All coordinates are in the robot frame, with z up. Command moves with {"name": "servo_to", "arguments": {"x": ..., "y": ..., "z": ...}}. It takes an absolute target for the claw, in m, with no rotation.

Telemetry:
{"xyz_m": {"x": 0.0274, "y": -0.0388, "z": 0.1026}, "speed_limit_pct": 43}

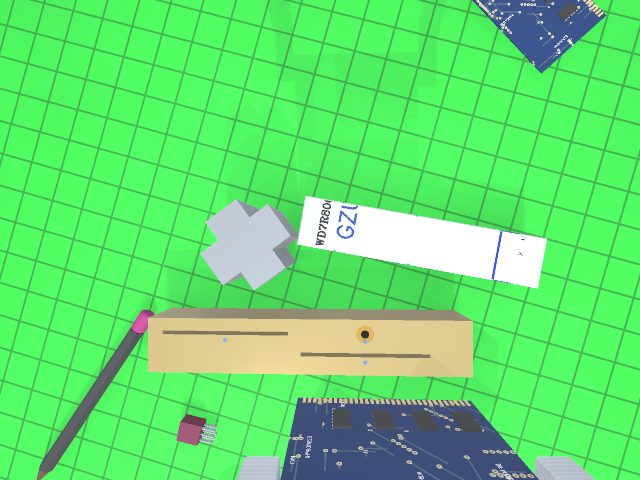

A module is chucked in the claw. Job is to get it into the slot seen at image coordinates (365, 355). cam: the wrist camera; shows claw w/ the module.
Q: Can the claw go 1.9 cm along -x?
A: {"name": "servo_to", "arguments": {"x": 0.0084, "y": -0.0388, "z": 0.1026}}
